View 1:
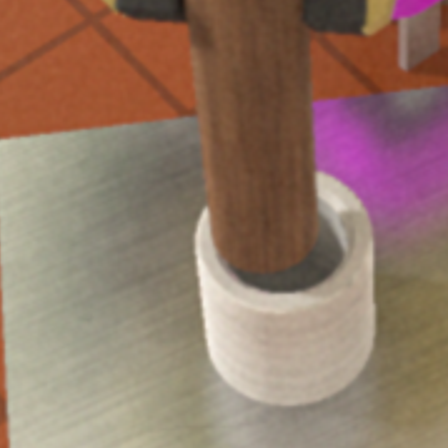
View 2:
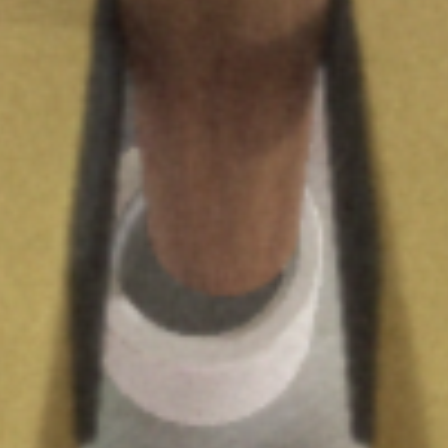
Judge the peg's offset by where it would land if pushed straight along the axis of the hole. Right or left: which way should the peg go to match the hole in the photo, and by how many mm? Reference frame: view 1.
Right, 2.3 mm
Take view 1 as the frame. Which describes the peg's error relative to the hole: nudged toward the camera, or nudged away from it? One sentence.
It's nudged toward the camera.
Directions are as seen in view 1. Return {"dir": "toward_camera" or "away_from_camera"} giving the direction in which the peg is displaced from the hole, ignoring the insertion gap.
{"dir": "toward_camera"}
